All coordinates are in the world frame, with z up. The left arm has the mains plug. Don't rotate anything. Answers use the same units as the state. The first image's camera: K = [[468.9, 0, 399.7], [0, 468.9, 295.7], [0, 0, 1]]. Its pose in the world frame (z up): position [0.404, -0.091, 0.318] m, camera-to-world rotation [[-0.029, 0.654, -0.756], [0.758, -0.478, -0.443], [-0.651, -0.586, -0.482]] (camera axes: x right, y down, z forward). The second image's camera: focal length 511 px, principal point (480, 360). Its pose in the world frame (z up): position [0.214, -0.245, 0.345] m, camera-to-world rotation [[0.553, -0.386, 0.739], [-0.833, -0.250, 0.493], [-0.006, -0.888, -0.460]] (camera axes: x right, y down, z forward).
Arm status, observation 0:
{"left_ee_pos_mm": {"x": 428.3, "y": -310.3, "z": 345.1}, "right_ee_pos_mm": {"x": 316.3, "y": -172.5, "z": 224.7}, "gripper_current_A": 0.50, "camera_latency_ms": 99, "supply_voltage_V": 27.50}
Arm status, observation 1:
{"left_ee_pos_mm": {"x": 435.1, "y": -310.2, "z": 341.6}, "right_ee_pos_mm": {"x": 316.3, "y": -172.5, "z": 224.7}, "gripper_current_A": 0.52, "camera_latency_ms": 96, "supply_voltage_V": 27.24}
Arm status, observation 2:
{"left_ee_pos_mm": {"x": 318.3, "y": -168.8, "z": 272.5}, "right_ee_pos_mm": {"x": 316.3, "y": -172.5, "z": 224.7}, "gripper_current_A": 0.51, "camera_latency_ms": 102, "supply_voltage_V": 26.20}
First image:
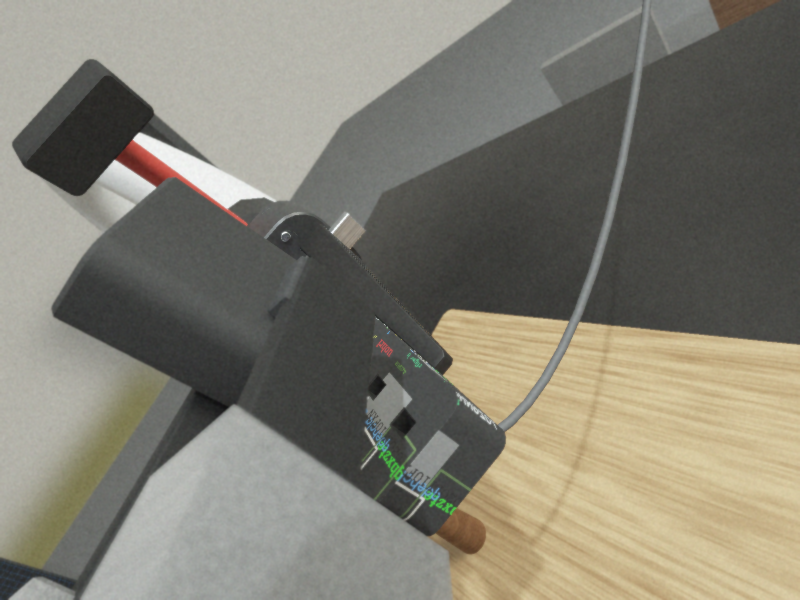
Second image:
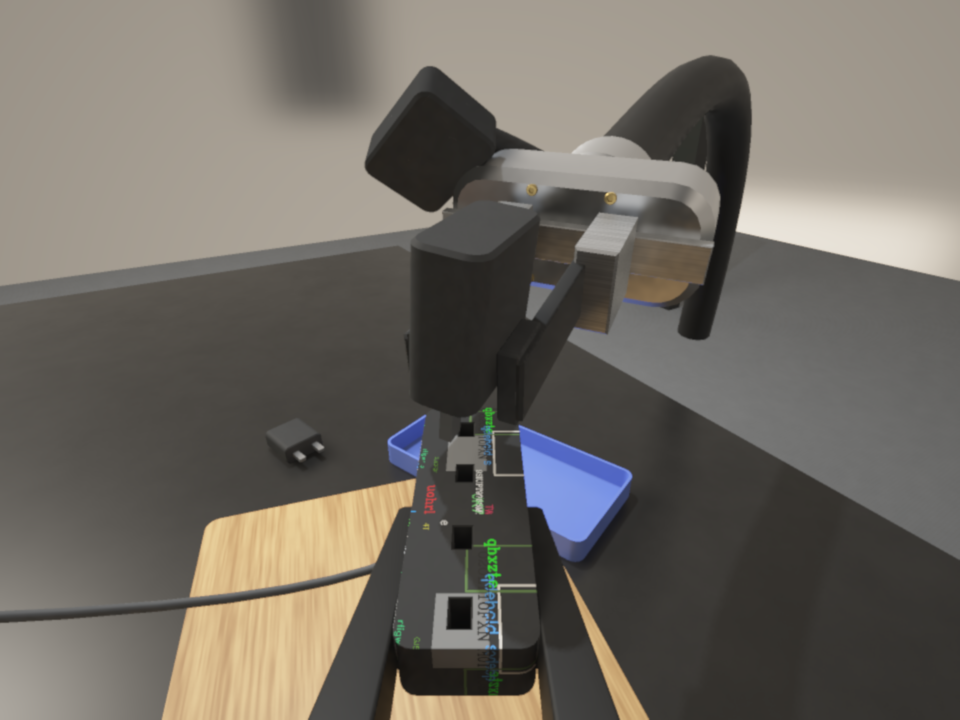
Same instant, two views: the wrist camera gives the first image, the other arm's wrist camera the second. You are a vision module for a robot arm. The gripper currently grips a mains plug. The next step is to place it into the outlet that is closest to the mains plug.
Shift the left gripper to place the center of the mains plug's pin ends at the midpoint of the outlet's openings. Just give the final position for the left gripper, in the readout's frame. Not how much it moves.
{"x": 318.8, "y": -168.4, "z": 258.3}
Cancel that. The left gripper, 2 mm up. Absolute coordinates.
{"x": 318.3, "y": -168.8, "z": 274.5}
